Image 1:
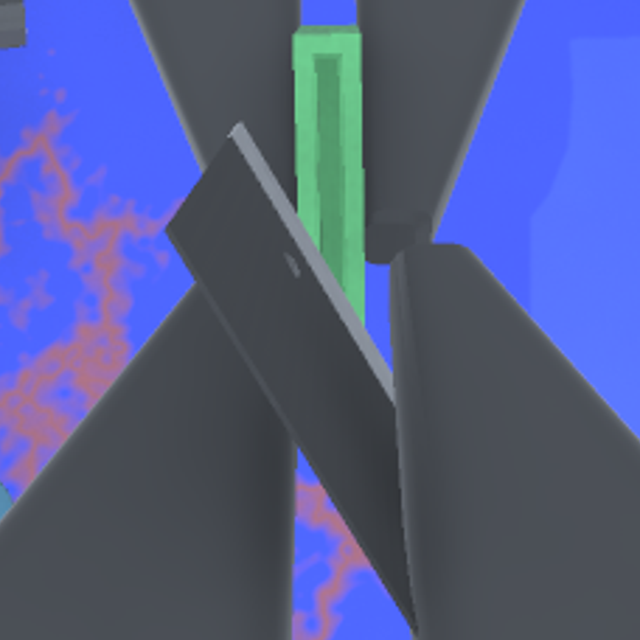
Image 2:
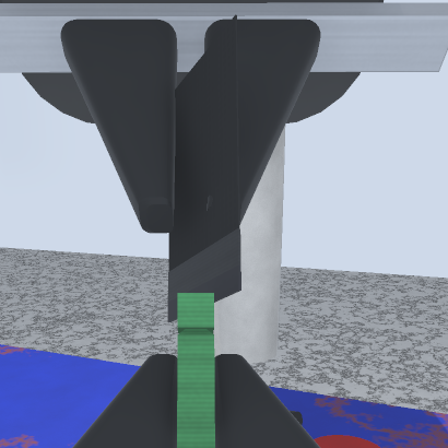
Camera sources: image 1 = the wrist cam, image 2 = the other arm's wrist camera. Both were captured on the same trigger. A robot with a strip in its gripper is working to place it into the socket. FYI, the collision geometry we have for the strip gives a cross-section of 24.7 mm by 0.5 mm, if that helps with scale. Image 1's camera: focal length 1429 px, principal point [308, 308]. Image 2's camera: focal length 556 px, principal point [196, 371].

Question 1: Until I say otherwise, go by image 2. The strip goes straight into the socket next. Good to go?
No. Twist the strip 29 degrees clockwise, as seen from its tail end. Move the strip 1 mm to the left and 3 mm toward the viewer. Then guide it straight in.
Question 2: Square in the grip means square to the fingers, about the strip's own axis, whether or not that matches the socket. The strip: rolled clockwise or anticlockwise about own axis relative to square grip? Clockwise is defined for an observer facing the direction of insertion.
anticlockwise
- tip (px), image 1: [320, 259]
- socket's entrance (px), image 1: [330, 223]
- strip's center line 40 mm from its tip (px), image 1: [311, 410]
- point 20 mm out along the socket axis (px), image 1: [329, 273]
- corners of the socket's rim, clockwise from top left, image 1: [316, 57], [338, 56], [345, 380], [323, 380]
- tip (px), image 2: [200, 308]
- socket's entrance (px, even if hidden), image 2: [195, 317]
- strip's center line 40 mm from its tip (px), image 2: [199, 96]
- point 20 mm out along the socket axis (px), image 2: [195, 205]
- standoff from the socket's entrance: 2 mm
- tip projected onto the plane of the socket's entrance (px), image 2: [200, 321]
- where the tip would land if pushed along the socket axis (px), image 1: [321, 254]
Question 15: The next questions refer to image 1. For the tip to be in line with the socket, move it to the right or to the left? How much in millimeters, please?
right, 1 mm
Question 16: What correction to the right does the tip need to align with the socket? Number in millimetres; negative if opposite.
1
